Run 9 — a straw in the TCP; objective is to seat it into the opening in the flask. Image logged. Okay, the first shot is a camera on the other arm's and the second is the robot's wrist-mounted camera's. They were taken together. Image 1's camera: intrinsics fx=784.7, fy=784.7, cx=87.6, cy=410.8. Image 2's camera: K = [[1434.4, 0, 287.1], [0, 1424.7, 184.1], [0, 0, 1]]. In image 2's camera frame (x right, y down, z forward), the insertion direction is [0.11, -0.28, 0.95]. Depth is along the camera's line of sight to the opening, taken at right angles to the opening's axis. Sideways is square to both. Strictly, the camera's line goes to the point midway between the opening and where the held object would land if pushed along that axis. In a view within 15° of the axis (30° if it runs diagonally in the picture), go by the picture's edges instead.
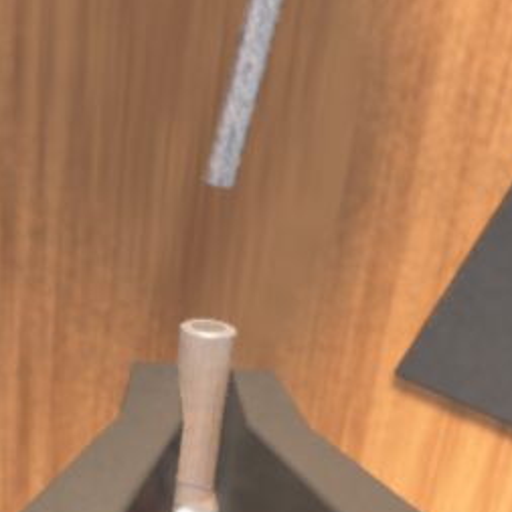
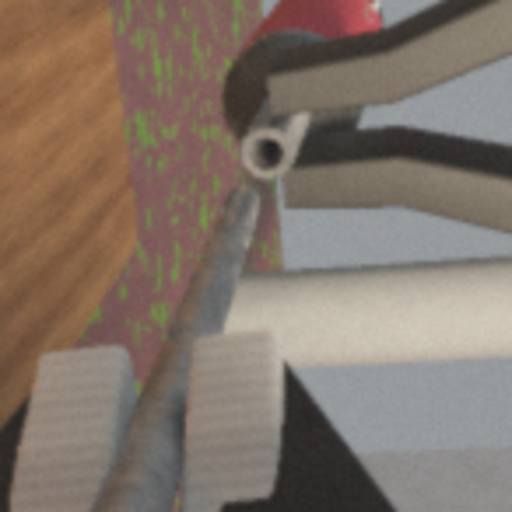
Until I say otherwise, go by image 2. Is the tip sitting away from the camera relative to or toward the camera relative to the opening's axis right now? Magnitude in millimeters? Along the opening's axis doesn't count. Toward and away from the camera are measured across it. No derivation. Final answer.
Away, 1 mm
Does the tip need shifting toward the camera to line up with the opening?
Yes
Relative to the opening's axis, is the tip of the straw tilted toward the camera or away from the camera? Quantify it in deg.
Away, 9°
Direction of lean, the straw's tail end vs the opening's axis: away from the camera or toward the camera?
Toward
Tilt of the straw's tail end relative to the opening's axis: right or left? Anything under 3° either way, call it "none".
none
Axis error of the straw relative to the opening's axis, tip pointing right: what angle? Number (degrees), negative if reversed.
-1
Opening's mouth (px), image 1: (208, 326)
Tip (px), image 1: (218, 182)
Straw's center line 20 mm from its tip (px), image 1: (254, 43)
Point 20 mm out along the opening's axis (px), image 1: (223, 204)
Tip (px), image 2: (243, 201)
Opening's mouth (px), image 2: (266, 154)
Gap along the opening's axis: 23 mm
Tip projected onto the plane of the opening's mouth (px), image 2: (263, 161)
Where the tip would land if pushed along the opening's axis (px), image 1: (201, 325)
